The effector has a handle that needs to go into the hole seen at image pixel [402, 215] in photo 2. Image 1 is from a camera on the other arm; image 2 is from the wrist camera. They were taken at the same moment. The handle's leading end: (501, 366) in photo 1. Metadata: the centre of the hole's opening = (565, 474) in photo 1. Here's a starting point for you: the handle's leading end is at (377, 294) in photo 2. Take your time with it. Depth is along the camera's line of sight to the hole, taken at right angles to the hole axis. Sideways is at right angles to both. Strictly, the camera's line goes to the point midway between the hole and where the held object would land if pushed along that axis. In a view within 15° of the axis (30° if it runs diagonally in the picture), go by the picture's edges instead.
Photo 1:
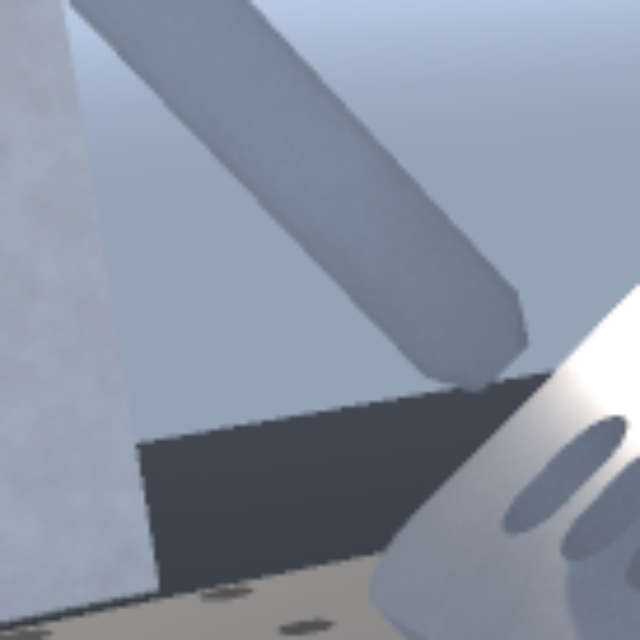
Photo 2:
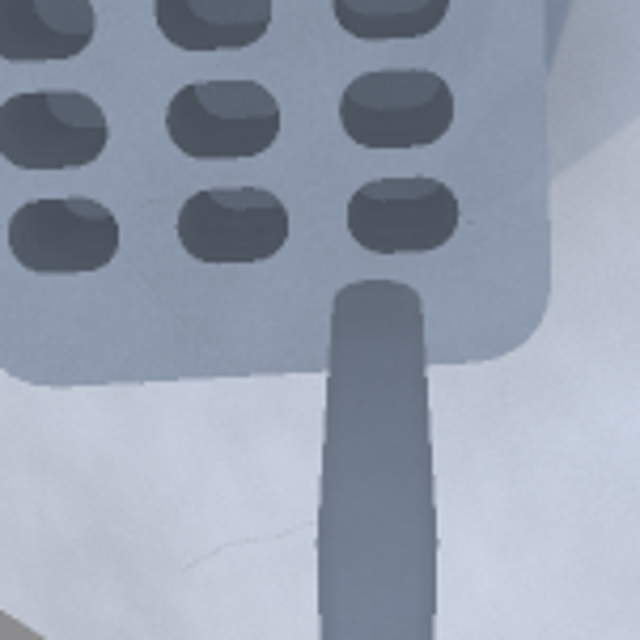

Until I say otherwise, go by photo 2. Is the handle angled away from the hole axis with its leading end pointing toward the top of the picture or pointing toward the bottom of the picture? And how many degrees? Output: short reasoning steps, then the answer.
Leading end at (377, 294)
50 mm back along its center line: (377, 488)
If it were straight, that would be at (379, 426)
The difference has a component of 63.0 px toward the bottom of the picture
At about 9.47 px/mm, that's 63.0 / 9.47 = 6.7 mm
Its tail end leans asin(6.7 / 50) = 8° that way, so its leading end points toward the top of the picture
=> up, 8°
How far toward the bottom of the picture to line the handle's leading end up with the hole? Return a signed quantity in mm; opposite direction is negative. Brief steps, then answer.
Leading end at (377, 294), hole at (402, 215)
Gap along the axis ≈ 8.3 mm
Pushed straight in, it lands at (376, 278)
Its miss has a component of 62.8 px toward the bottom of the picture
Scale that way ≈ 7.38 px/mm
Offset = 62.8 / 7.38 = 8.5 mm
=> -8.5
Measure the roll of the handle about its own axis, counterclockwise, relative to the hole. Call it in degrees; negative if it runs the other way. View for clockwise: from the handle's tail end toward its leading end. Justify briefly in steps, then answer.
Across its leading end, its midline runs from (351, 294) to (403, 294)
Matched to the hole, that would run from (351, 296) to (403, 293)
So it's rolled about 3° clockwise
=> -3
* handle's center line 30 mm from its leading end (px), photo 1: (261, 110)
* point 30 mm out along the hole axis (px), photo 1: (333, 223)
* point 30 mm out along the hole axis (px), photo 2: (408, 271)
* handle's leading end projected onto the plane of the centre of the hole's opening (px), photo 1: (560, 432)
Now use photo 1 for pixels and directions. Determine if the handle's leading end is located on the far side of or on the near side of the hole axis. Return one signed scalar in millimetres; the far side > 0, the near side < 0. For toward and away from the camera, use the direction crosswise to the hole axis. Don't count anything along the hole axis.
8.9
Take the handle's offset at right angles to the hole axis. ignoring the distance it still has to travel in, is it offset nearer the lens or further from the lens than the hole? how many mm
further from the lens, 8.9 mm
